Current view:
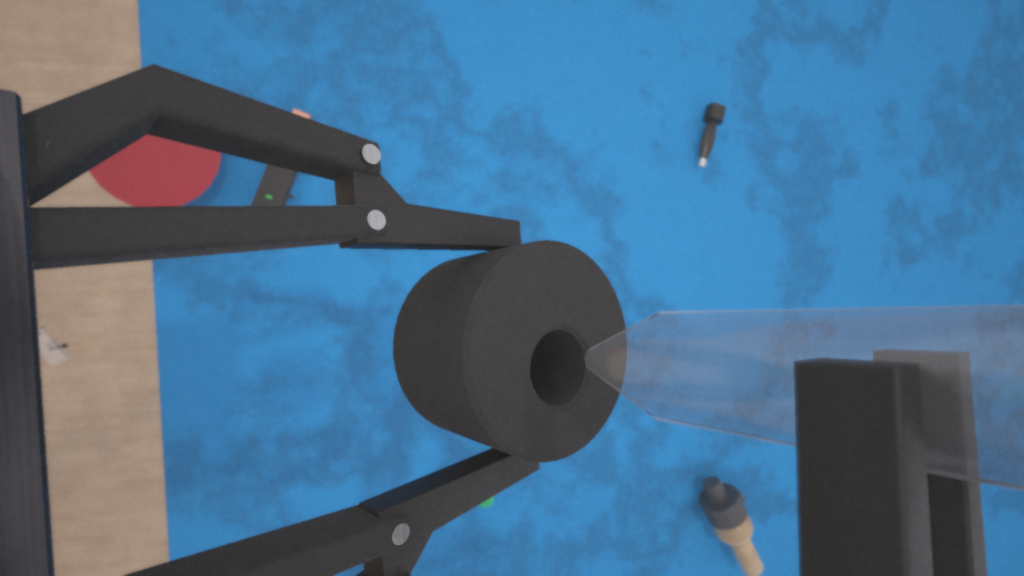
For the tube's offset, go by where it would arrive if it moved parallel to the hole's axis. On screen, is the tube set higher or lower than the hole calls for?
higher
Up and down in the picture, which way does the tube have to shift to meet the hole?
Down
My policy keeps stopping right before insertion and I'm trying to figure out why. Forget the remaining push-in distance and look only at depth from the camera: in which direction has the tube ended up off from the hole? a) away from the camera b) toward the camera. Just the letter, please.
b
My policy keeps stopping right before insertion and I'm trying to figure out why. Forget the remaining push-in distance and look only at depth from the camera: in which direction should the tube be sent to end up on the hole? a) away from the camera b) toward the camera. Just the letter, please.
a
